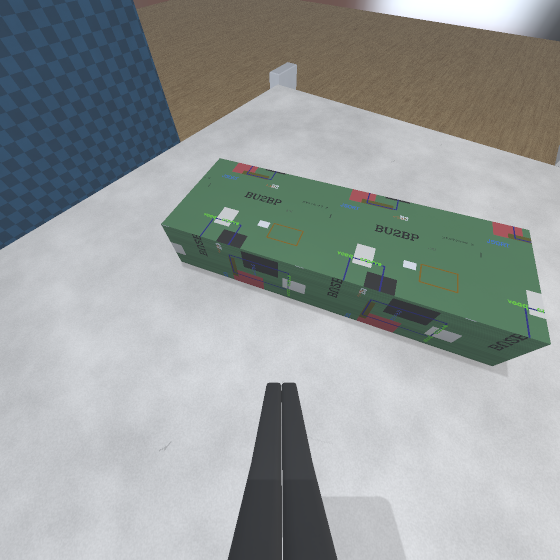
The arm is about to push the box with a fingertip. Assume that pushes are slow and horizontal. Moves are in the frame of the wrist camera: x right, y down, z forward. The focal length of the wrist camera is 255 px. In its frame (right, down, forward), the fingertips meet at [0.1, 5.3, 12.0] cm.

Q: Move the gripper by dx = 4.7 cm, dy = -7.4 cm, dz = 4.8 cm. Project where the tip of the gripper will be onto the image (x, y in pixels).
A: [352, 248]

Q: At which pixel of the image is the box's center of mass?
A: [336, 247]

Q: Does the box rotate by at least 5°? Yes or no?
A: Yes

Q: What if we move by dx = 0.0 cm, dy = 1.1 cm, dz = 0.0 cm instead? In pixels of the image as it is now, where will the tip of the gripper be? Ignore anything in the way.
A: [281, 415]

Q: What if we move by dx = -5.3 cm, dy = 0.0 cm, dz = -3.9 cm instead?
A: [115, 447]

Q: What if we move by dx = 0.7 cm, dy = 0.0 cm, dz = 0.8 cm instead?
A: [295, 385]

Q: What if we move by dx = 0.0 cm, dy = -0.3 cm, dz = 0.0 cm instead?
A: [281, 387]

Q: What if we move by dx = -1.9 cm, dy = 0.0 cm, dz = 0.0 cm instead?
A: [240, 392]
